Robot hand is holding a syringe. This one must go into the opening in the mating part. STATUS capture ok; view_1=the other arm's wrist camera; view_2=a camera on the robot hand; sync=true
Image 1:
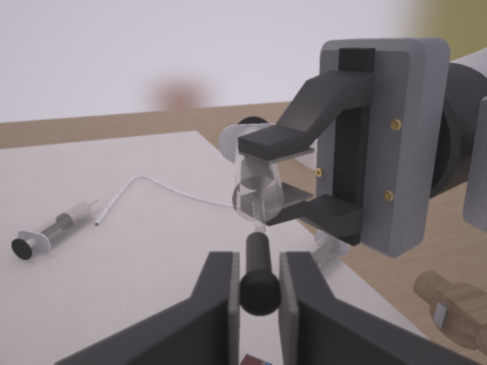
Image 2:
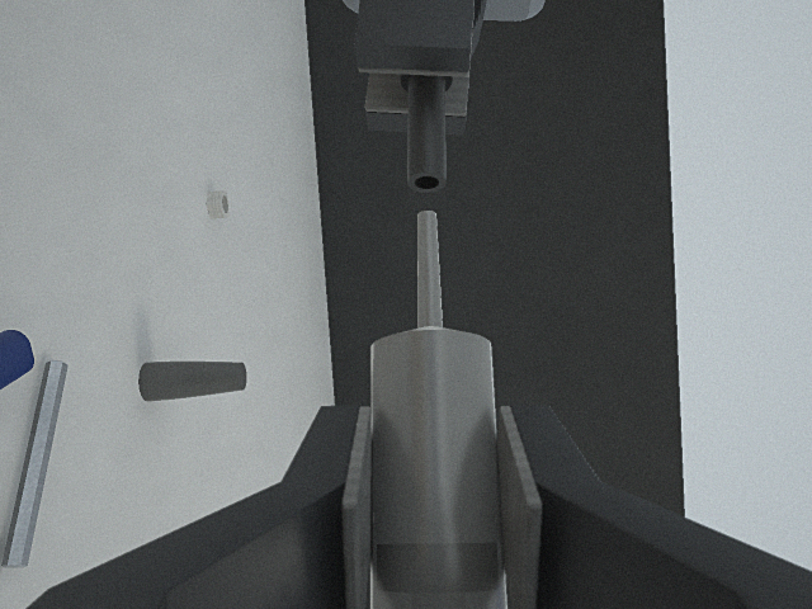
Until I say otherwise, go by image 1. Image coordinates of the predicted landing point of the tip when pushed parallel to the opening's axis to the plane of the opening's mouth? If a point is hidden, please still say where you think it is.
[260, 241]
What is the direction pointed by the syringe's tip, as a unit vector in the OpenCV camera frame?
[-0.01, 0.37, -0.93]
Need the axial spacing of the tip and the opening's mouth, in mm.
6.9 mm
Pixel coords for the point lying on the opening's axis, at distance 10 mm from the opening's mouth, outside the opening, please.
[256, 226]
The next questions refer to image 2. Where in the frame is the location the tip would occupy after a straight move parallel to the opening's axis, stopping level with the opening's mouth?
[426, 179]
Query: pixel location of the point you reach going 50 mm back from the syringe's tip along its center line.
[435, 519]
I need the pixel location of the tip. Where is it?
[427, 214]
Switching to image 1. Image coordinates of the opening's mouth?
[257, 242]
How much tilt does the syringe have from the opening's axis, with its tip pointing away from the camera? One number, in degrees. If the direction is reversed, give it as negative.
1
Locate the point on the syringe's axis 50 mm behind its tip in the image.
[256, 174]
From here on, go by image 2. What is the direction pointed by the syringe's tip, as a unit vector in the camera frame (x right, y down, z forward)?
[-0.01, -0.94, 0.34]
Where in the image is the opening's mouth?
[426, 182]
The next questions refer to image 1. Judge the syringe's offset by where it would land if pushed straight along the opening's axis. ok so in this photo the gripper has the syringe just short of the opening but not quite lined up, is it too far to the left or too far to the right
too far to the right
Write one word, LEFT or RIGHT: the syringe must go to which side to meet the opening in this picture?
LEFT
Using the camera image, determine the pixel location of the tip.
[260, 231]
